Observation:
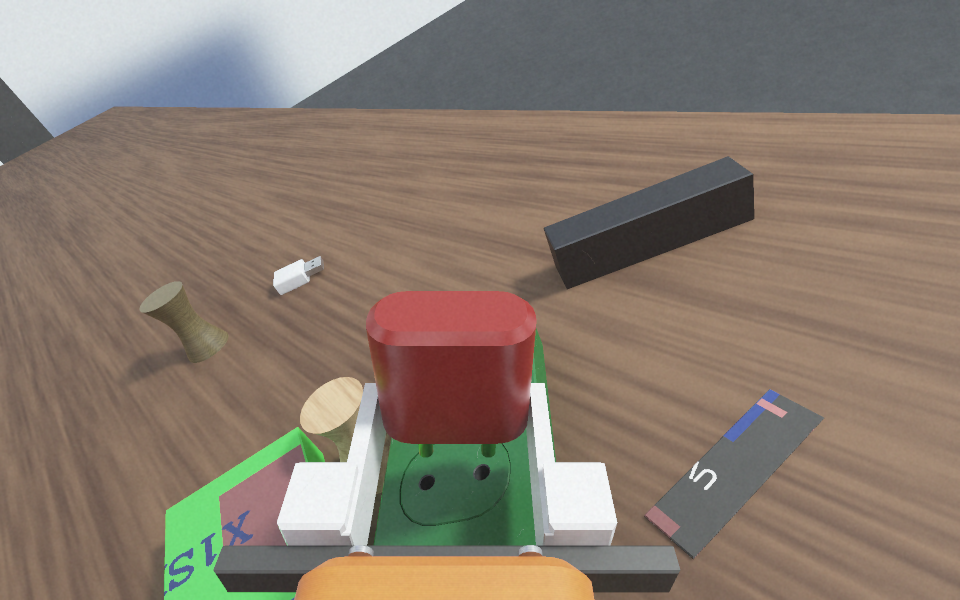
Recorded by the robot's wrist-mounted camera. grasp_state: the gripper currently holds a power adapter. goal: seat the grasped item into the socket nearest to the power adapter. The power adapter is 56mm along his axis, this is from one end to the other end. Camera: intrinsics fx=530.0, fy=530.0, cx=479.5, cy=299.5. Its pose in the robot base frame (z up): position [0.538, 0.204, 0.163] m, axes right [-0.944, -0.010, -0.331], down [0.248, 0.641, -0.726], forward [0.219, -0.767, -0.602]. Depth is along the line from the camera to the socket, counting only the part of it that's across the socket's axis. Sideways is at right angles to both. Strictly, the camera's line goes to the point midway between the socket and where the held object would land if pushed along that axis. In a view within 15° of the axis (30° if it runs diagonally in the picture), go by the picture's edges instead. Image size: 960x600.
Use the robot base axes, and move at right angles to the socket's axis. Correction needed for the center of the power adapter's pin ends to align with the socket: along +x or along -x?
+x
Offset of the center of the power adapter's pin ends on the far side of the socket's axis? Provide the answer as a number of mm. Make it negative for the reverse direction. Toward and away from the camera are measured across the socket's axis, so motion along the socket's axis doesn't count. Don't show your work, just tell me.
-3.3
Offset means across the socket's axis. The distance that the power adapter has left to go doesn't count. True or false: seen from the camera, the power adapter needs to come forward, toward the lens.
False
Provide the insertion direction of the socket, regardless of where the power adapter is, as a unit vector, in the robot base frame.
[0.00, 0.00, -1.00]
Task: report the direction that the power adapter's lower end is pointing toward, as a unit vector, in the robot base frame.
[0.33, 0.03, -0.94]
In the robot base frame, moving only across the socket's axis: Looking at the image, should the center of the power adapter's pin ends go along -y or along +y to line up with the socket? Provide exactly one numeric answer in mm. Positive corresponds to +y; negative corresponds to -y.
-0.2
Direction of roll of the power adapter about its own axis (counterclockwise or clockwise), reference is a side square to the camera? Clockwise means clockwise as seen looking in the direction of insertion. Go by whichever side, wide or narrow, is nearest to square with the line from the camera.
Clockwise
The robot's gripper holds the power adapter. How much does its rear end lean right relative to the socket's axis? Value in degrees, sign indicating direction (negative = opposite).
17
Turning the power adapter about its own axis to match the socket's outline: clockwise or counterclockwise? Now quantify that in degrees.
Clockwise, 1°
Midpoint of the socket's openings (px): [453, 477]
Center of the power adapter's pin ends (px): [457, 452]
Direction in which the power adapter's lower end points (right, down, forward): [0.00, 0.79, 0.62]
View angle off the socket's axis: 38°
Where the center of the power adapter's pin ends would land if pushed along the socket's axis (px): [471, 474]
